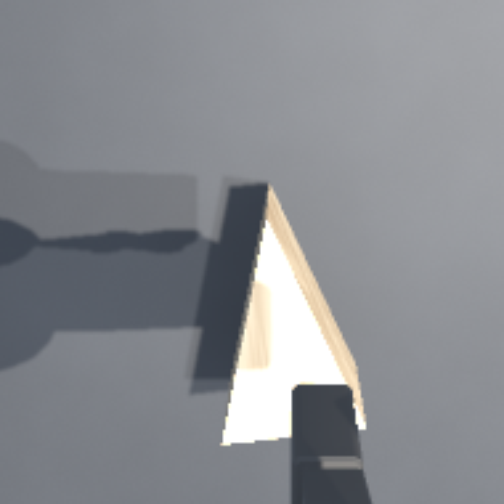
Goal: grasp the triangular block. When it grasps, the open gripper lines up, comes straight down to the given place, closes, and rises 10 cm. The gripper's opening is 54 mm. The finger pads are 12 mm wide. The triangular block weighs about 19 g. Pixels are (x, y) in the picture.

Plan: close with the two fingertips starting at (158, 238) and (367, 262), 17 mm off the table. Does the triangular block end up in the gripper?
Yes.
